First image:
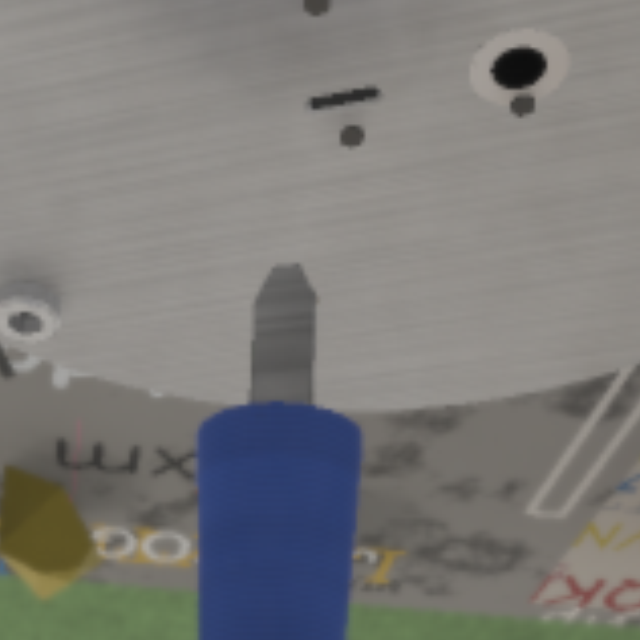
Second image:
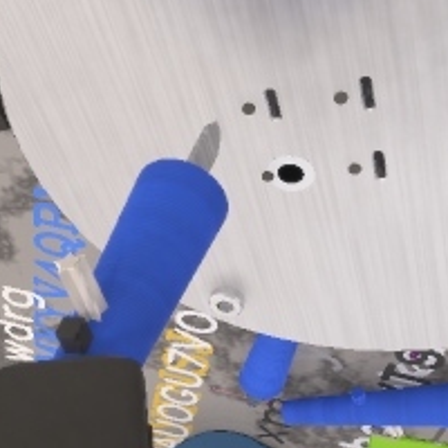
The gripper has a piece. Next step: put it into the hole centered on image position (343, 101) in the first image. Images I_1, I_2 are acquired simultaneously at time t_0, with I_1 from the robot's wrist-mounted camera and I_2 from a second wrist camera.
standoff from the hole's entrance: 10.8 mm
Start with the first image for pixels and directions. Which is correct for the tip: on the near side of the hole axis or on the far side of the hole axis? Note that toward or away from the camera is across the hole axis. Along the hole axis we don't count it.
far side
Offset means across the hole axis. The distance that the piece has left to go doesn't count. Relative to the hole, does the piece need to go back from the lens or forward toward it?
Forward toward the lens, 6.0 mm.
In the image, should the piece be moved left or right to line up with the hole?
Right
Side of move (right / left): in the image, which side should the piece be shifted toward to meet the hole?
Right
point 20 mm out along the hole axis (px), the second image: [247, 200]
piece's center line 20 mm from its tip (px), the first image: [277, 498]
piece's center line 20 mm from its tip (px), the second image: [168, 223]
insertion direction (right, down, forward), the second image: [0.29, -0.83, 0.48]
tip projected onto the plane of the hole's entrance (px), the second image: [232, 78]
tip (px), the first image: [286, 266]
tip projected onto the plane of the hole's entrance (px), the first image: [287, 156]
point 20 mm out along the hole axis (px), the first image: [343, 317]
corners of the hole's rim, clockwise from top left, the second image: [264, 90], [273, 89], [280, 119], [272, 120]
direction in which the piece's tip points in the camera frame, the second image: [0.41, -0.78, 0.46]
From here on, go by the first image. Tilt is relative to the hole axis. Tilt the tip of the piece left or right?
Left
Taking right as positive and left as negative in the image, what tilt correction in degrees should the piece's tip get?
-2°
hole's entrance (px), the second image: [272, 105]
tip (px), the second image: [218, 127]
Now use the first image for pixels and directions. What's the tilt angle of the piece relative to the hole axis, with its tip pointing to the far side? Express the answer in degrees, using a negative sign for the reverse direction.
-8
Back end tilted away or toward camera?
away
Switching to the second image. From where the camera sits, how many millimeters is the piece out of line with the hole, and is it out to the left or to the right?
6.9 mm, to the left
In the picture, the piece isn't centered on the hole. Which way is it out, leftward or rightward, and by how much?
Leftward, 6.9 mm
